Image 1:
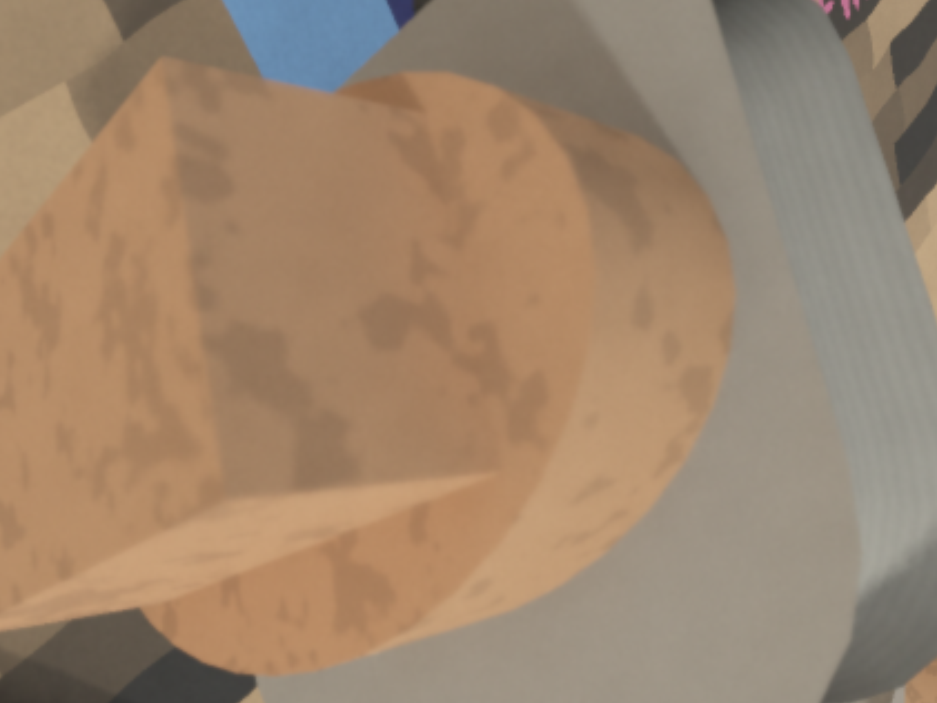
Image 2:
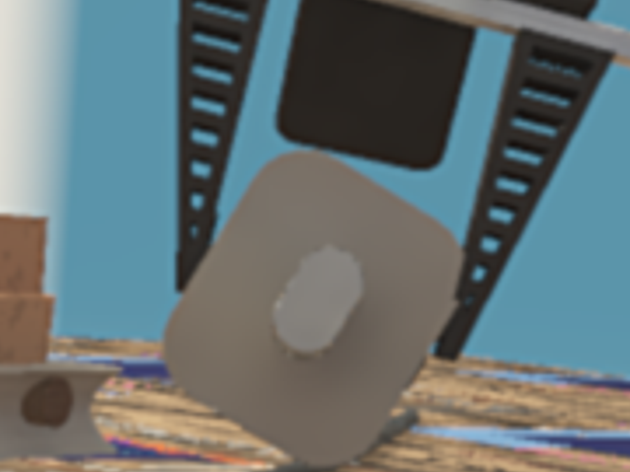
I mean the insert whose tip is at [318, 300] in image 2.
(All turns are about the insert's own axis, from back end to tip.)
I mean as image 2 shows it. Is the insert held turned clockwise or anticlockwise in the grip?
Clockwise
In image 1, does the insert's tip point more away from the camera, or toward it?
Away
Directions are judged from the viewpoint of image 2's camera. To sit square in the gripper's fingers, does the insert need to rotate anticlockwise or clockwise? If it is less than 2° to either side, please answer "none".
Anticlockwise
